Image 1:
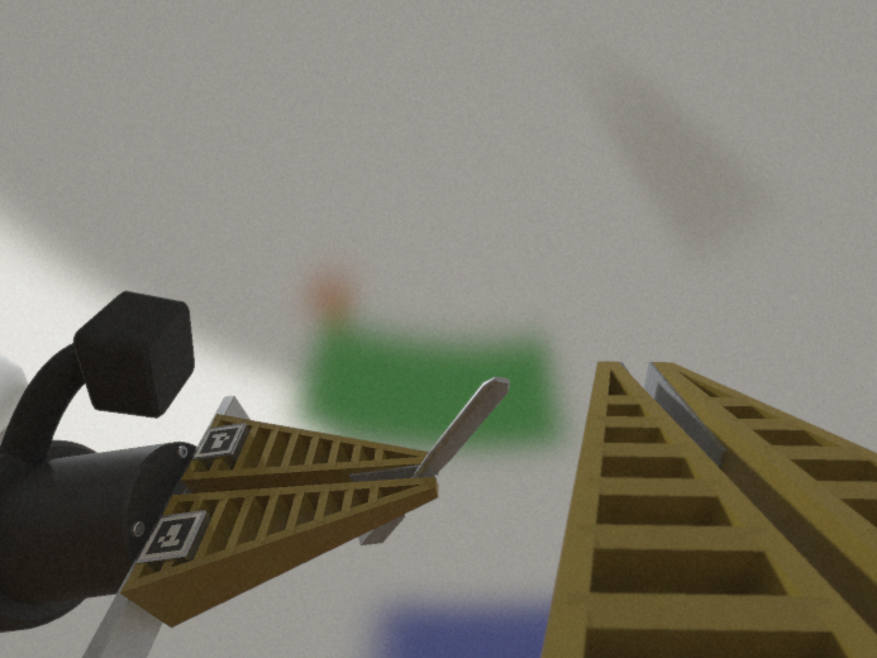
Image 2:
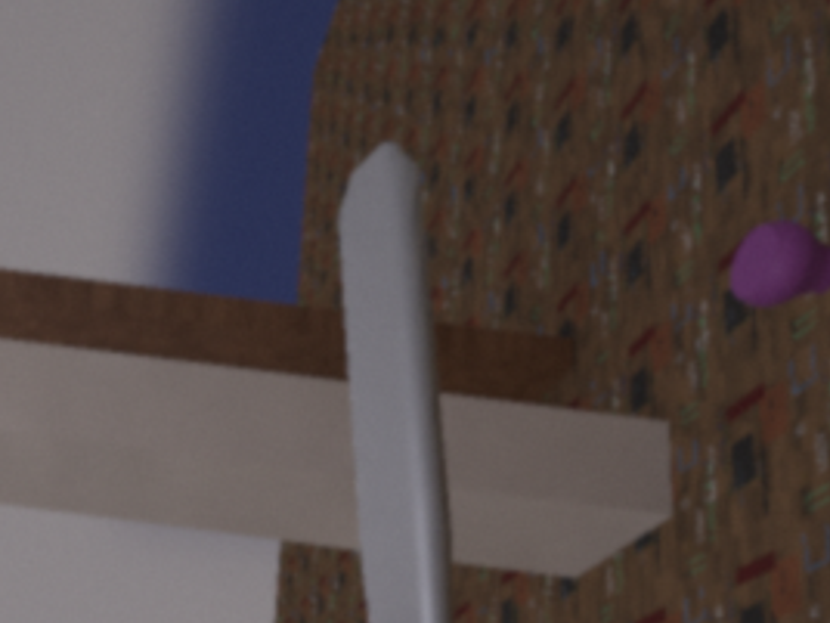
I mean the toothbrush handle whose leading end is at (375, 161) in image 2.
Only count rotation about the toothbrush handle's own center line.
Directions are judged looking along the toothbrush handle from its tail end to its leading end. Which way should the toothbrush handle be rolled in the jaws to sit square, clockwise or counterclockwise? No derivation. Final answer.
Counterclockwise
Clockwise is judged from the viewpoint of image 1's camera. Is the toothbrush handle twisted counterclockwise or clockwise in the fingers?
Counterclockwise
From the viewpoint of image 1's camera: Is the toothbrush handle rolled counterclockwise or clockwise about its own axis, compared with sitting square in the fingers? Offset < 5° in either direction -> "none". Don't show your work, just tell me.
Counterclockwise
